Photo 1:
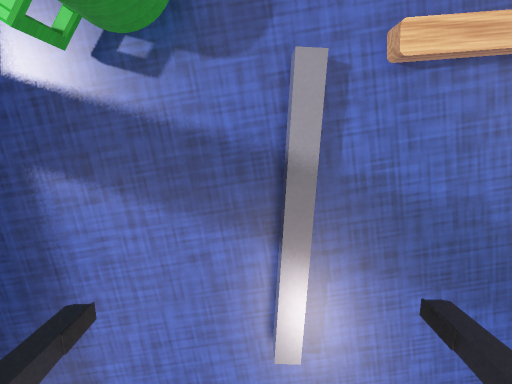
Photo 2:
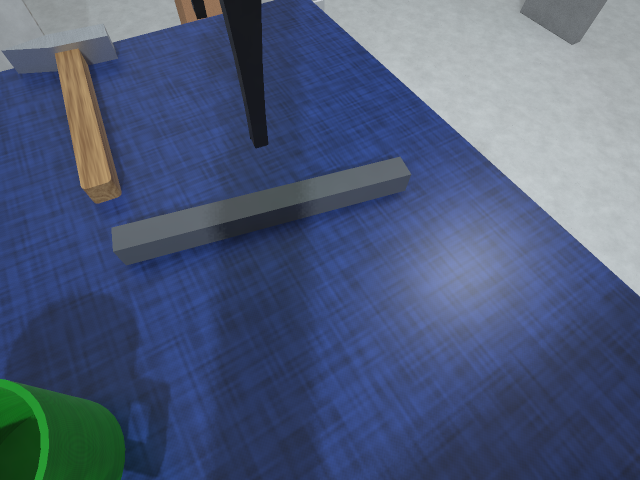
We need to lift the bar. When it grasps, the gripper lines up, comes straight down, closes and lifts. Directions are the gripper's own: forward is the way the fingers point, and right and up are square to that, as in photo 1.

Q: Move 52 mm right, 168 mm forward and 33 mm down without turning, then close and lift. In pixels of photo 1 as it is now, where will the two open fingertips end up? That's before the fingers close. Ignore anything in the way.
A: (261, 230) and (368, 228)

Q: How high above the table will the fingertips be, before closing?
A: 6 mm

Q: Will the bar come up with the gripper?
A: Yes.

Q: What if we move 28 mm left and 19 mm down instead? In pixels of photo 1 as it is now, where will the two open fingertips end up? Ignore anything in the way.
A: (9, 369) and (320, 365)

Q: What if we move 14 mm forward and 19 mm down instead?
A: (124, 336) and (391, 333)

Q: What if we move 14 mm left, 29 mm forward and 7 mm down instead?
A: (103, 282) and (342, 279)

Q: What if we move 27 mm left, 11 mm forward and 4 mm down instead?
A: (34, 303) and (318, 299)

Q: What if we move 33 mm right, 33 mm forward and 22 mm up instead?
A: (219, 206) and (462, 203)

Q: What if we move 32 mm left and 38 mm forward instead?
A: (70, 257) and (293, 254)
